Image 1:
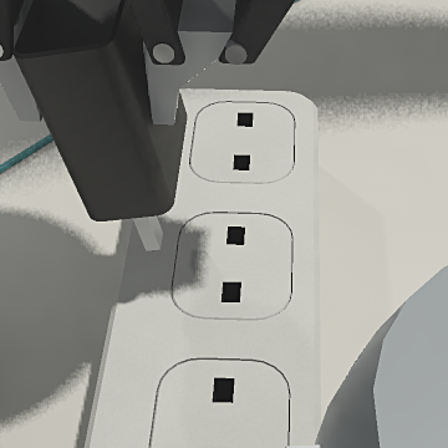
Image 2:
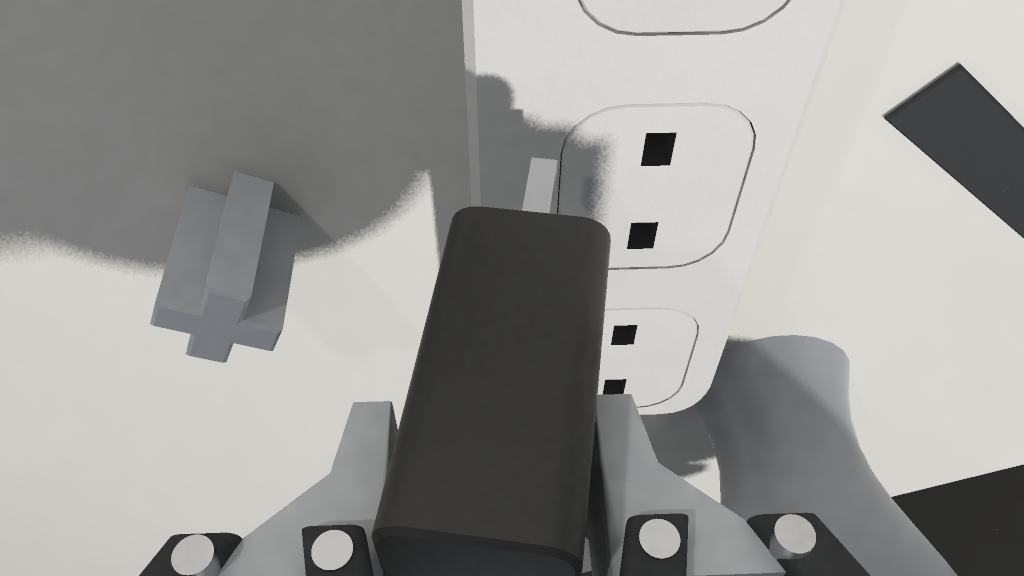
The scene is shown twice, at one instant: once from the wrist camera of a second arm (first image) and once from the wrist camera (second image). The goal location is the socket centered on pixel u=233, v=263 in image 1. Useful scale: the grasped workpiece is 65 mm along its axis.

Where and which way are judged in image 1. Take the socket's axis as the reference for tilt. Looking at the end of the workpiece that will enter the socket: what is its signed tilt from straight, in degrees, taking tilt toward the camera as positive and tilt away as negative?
2°
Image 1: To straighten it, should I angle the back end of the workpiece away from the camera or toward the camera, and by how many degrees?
Toward the camera, 2 degrees
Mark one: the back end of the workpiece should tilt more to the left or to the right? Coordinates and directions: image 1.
right
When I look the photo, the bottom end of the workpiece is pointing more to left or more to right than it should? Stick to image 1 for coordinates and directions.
right
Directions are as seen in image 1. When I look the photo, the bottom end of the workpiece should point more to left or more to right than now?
left
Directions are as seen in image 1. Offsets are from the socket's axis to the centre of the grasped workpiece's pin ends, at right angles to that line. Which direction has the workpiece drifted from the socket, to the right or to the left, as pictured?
It has drifted to the left.
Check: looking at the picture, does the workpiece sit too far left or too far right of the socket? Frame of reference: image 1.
Too far left
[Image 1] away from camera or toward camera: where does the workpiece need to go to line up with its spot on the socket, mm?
toward camera, 9.5 mm
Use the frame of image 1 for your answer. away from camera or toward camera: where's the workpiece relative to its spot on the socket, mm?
away from camera, 9.5 mm
